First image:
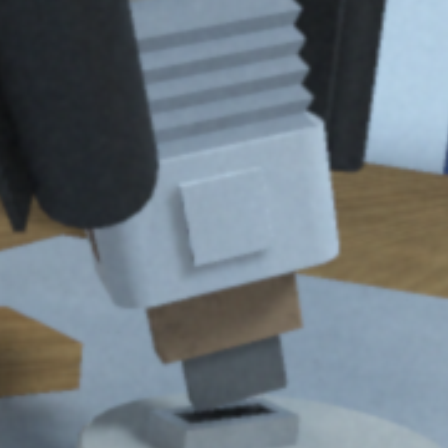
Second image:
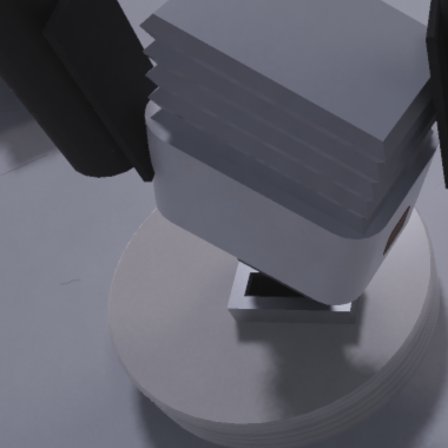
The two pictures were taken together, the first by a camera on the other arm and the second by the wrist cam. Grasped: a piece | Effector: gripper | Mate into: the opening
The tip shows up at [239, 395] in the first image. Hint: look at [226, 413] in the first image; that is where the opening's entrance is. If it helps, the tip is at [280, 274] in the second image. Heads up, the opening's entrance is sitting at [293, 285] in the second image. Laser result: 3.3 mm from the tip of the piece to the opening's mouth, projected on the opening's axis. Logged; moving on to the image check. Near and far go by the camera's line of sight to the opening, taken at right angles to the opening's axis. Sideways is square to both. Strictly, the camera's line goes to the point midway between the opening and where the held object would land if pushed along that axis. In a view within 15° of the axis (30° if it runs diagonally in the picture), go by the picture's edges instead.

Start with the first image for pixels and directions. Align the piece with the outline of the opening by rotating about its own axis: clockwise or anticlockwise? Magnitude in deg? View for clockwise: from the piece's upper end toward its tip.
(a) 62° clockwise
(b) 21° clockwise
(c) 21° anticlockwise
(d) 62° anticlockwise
c

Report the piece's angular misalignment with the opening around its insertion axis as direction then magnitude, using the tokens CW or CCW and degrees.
CW 21

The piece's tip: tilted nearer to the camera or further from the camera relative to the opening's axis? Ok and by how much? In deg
12° further

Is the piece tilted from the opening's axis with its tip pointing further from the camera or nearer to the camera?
Further

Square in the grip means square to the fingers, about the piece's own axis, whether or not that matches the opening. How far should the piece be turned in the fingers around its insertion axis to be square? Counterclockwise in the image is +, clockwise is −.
21°

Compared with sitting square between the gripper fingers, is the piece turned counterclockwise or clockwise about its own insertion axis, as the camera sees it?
Clockwise

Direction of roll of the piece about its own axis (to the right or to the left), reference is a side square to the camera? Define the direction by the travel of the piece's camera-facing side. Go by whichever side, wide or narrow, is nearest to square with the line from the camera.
Right

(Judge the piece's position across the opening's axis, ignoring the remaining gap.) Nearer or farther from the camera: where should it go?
nearer

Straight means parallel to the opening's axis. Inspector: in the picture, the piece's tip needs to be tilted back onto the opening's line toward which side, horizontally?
Left

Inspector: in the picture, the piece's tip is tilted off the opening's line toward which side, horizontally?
Right

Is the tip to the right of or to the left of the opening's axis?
Right
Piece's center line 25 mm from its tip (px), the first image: [216, 267]
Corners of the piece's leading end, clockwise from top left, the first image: [192, 404], [279, 379], [285, 387], [197, 412]
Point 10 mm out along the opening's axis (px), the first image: [232, 359]
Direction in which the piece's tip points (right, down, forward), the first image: [0.12, 0.89, 0.43]
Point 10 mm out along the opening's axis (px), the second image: [280, 259]
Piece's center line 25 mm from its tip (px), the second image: [289, 208]
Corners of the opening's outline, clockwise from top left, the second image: [252, 274], [338, 276], [335, 296], [247, 293]
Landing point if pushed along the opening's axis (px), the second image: [284, 282]
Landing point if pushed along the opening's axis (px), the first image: [237, 413]

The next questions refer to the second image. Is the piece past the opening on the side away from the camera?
Yes

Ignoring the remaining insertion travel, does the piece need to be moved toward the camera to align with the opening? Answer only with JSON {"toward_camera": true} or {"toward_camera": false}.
{"toward_camera": true}
